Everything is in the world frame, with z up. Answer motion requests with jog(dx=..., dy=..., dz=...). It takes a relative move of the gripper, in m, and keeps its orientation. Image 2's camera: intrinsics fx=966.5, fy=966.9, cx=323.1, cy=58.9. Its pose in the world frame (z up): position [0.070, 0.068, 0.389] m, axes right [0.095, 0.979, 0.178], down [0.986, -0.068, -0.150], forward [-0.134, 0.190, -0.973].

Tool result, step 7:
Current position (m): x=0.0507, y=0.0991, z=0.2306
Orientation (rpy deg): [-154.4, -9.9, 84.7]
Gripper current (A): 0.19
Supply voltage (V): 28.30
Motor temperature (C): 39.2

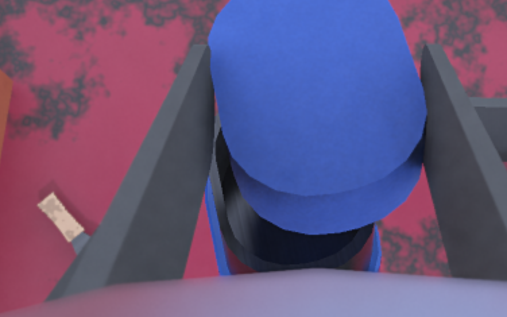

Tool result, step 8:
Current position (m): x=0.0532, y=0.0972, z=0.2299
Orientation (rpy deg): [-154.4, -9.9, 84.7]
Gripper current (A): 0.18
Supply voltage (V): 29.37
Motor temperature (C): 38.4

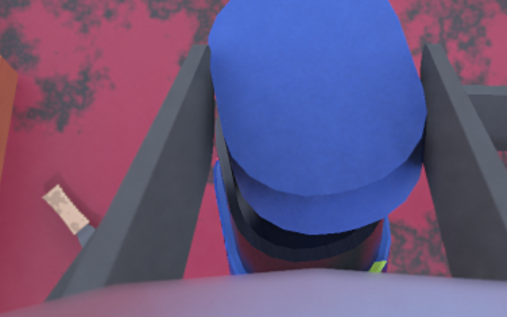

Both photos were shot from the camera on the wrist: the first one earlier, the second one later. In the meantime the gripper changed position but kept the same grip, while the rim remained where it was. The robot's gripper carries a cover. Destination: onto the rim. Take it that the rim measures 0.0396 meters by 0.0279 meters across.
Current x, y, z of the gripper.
x=0.0532, y=0.0972, z=0.2299
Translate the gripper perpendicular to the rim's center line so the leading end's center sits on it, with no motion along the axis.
jog(dx=0.0002, dy=-0.0036, dz=-0.0004)
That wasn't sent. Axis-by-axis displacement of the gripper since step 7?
x=0.0025, y=-0.0019, z=-0.0007
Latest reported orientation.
[-154.4, -9.9, 84.7]
